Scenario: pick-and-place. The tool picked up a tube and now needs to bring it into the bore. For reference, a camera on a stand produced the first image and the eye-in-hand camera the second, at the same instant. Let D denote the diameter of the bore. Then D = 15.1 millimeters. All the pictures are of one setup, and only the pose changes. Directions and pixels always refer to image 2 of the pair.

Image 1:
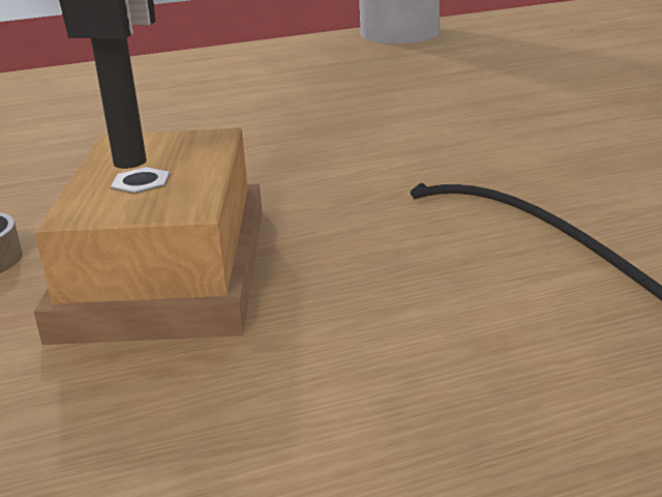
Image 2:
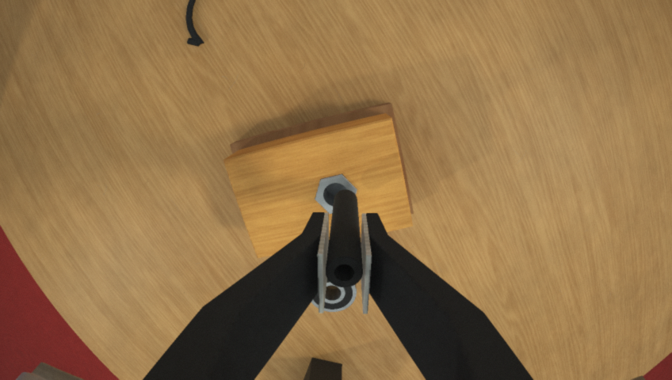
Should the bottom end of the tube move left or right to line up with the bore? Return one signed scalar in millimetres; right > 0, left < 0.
-6.0

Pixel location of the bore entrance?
(335, 194)

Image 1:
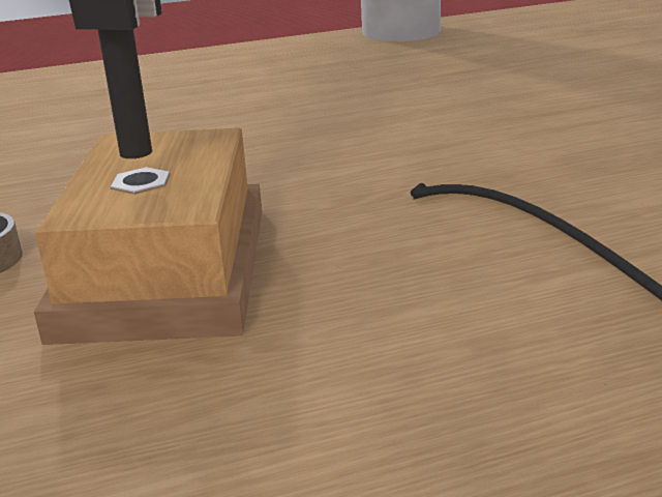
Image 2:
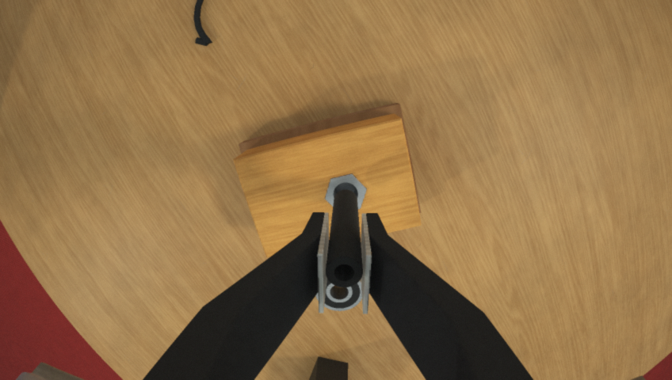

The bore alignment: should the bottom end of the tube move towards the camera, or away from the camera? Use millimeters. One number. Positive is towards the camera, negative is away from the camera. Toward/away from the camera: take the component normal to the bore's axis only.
0.0

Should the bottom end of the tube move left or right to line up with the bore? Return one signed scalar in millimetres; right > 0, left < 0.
0.0

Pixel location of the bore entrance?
(345, 194)
